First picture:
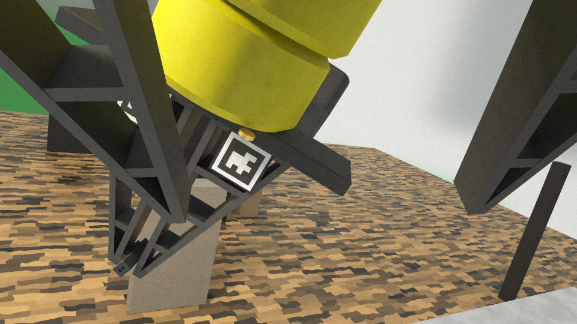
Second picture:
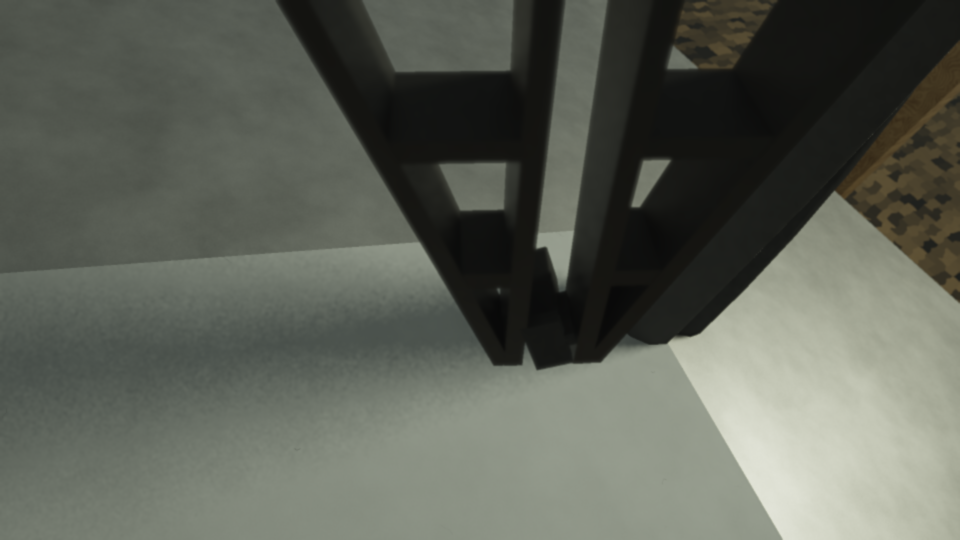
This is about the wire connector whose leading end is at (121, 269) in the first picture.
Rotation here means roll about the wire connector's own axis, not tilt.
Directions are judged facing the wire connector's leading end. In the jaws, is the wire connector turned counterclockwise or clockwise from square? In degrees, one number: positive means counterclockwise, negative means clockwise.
-18

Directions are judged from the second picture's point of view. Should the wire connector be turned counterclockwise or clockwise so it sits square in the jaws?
Clockwise

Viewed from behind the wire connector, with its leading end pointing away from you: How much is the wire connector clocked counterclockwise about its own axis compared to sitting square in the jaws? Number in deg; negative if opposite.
18

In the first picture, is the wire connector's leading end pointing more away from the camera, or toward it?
Toward
